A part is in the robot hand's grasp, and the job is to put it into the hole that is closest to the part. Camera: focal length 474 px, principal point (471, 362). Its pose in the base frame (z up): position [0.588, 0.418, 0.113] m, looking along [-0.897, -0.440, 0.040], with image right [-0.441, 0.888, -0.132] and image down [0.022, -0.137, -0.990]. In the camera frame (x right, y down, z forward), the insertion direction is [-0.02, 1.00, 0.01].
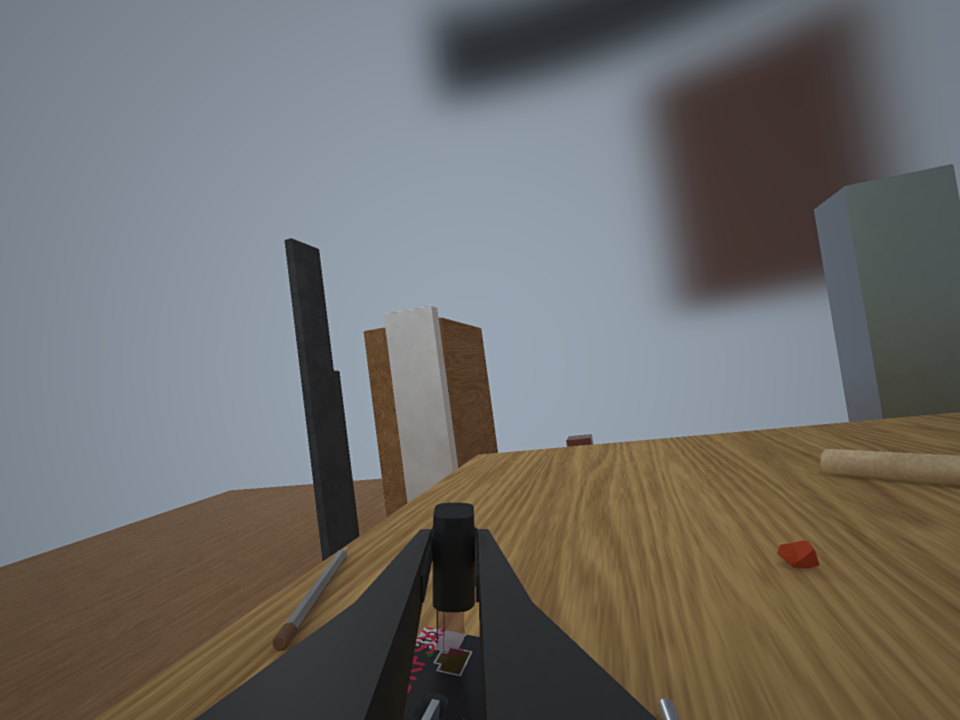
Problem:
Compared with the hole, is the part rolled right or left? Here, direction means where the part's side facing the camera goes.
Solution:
right
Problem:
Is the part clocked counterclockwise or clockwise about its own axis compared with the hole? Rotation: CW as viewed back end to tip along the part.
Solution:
counterclockwise
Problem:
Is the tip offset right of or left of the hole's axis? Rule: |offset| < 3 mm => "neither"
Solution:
neither
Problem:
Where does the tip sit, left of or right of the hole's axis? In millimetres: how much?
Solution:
left, 0.4 mm
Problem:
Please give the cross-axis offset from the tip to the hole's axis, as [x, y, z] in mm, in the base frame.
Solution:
[0.4, 0.6, -0.1]
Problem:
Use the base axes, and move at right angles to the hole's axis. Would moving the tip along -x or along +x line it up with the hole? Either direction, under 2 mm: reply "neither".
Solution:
neither
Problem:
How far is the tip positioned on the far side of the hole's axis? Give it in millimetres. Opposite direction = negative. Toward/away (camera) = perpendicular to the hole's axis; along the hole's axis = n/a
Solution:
0.6
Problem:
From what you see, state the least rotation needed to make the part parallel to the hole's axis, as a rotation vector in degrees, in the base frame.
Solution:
[-1, 0, 0]
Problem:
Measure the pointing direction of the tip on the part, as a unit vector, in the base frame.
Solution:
[0.02, -0.14, -0.99]
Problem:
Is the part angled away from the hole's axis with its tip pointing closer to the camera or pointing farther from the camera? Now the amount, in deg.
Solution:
0°
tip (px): (454, 645)
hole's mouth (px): (454, 660)
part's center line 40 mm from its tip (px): (454, 523)
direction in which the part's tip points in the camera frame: [0.00, 1.00, 0.00]
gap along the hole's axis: 4.8 mm
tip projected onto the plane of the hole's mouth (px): (453, 659)
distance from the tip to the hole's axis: 0.7 mm
